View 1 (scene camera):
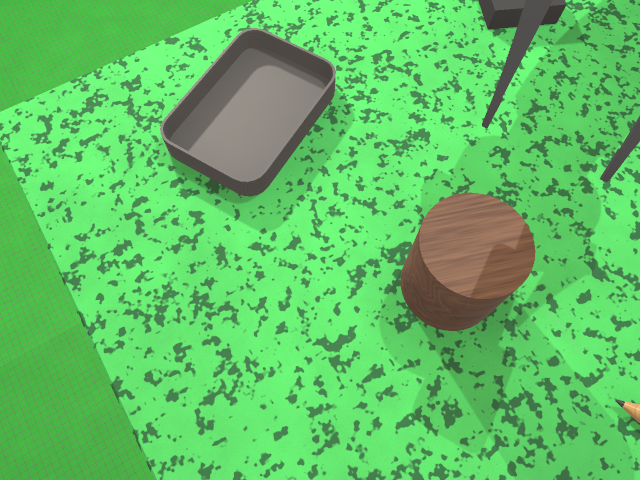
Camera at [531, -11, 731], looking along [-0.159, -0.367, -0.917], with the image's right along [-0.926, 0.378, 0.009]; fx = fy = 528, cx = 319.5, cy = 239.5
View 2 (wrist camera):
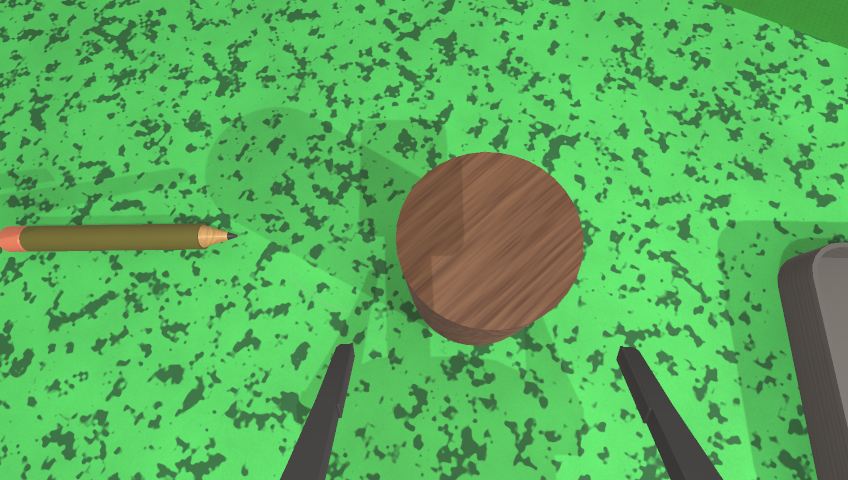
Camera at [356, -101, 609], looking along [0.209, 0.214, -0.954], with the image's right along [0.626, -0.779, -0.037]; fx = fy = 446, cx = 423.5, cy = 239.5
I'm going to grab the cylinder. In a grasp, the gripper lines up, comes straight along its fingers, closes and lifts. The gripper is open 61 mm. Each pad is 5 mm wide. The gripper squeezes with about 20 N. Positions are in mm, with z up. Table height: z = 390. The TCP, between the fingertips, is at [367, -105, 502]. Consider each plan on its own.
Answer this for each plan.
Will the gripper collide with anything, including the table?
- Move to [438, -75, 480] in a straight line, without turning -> No
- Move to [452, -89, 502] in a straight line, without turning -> No
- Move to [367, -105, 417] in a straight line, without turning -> No
